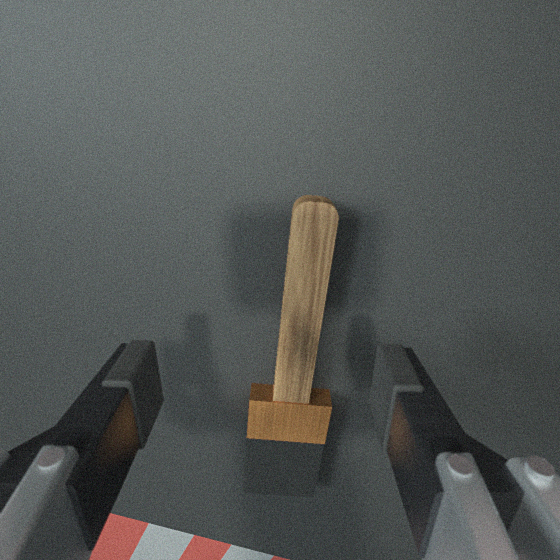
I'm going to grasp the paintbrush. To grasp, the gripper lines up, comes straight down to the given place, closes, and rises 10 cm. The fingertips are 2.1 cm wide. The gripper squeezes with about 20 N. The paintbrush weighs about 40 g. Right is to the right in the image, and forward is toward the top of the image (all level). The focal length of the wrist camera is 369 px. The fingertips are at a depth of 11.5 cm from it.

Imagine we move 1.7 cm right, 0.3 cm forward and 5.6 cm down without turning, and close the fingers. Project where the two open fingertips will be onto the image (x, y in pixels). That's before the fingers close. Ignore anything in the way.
[236, 286] and [384, 288]

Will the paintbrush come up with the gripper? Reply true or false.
true

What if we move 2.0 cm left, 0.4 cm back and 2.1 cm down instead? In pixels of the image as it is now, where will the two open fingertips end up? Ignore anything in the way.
[124, 344] and [304, 347]

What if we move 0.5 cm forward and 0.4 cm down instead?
[161, 350] and [371, 354]

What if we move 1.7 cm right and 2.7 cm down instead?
[227, 326] and [402, 329]

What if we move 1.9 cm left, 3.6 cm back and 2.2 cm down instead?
[142, 407] and [304, 410]

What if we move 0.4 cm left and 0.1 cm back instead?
[149, 374] and [360, 377]

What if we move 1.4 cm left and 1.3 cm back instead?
[123, 404] and [325, 408]
